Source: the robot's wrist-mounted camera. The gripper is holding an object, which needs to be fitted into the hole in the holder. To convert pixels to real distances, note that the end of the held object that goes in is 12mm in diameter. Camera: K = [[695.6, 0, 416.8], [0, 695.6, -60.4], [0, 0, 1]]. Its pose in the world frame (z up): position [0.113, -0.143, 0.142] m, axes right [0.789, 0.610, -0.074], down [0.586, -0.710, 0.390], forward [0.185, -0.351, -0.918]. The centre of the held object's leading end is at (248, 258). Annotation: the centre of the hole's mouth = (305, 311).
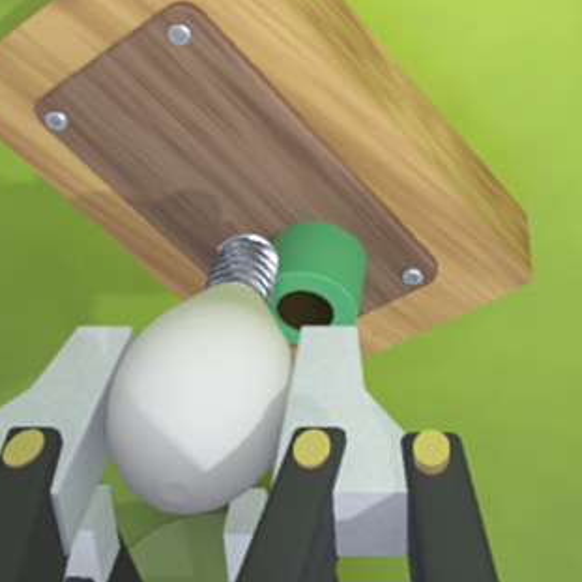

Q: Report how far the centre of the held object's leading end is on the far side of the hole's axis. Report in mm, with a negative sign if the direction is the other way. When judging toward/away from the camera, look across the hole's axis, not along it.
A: -23.4
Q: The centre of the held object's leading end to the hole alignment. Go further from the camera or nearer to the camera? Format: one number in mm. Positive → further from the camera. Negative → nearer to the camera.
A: 23.4
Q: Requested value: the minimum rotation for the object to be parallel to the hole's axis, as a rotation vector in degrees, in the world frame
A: [6, 0, 0]
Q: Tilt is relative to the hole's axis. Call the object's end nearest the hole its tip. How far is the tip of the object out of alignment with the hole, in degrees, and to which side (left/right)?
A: 2.7 degrees, left
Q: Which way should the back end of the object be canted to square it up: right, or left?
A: It should be canted left.
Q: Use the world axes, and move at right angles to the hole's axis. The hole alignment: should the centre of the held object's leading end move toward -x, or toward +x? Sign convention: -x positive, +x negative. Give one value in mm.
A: -21.4
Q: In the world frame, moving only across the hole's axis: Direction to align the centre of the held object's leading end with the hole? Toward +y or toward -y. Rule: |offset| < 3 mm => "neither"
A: -y
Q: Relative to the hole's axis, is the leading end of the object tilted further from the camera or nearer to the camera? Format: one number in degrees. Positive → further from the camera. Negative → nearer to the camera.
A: 5.9
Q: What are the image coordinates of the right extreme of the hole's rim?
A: (333, 319)
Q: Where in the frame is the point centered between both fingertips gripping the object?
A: (220, 354)
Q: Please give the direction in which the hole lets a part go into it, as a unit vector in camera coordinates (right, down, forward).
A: [0.07, -0.39, 0.92]
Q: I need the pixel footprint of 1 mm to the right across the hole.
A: 4.7
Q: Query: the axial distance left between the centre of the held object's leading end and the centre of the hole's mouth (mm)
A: 10.6
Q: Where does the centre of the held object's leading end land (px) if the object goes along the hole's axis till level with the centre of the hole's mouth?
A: (264, 215)
